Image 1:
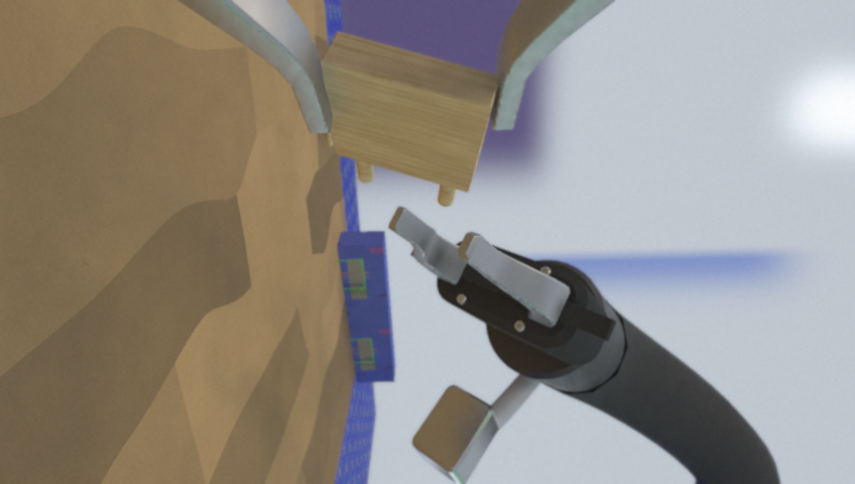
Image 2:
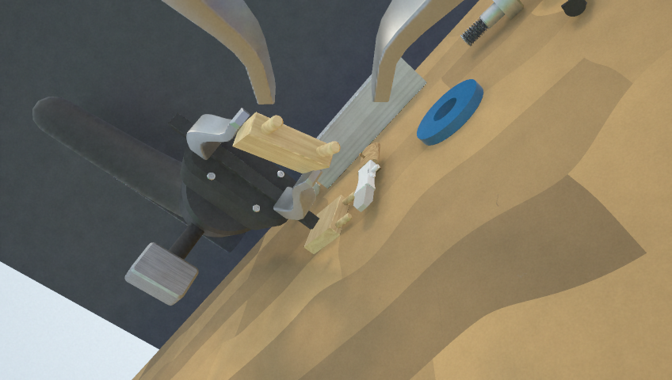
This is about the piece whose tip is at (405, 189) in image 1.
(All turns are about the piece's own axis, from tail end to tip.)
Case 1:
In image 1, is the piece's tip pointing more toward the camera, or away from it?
Away
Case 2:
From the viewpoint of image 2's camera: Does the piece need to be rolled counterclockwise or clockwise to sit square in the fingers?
Clockwise
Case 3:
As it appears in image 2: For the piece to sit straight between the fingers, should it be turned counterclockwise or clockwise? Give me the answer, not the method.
Clockwise
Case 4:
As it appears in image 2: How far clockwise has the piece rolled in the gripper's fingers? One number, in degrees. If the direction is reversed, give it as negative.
-17.7
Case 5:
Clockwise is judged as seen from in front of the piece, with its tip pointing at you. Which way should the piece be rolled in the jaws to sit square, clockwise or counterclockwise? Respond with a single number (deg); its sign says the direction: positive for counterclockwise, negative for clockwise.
-17.7
